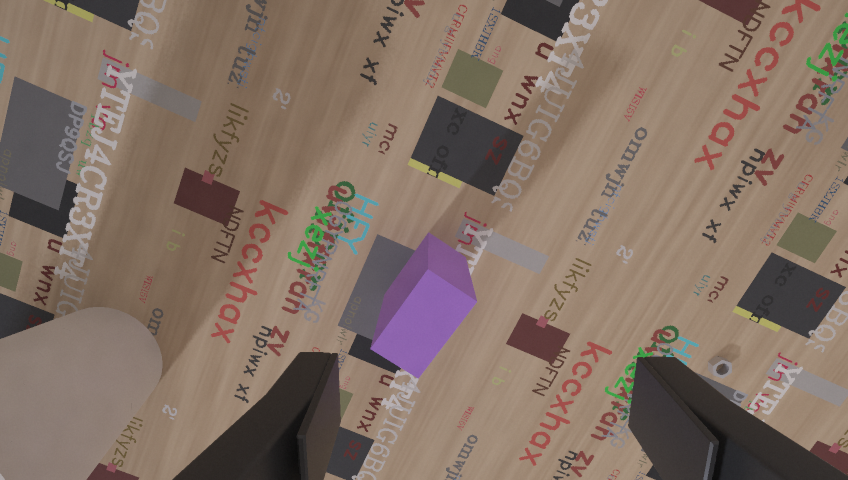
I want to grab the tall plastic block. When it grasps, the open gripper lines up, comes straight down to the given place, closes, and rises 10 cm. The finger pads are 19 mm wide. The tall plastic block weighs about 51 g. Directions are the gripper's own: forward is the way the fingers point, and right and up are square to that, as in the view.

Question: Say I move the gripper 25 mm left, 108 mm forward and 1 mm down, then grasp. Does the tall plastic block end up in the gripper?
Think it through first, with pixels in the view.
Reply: Open fingertips: (330, 261) and (481, 263)
Their height above the table: 21 mm
Way in: clear.
The fingers overlap it by 39 mm from their tips.
Width at the pads: 27 mm
Once gripped, the pads press on it about 10° from head-on.
Weight: about 51 g
Center of mass: (423, 297), 15 mm horizontally from the middle of where it's gripped
The pads can hold that.
Answer: Yes.

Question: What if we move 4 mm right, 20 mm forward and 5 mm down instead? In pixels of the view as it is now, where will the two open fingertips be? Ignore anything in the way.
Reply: (366, 362) and (612, 366)

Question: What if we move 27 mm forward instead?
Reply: (356, 338) and (594, 341)

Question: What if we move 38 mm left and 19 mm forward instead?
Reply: (217, 348) and (466, 351)

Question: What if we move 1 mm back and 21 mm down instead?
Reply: (342, 464) and (622, 468)

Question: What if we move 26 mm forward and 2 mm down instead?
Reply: (355, 344) and (592, 347)

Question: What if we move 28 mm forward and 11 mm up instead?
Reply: (356, 301) and (595, 304)

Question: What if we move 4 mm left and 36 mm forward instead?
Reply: (349, 324) and (572, 327)
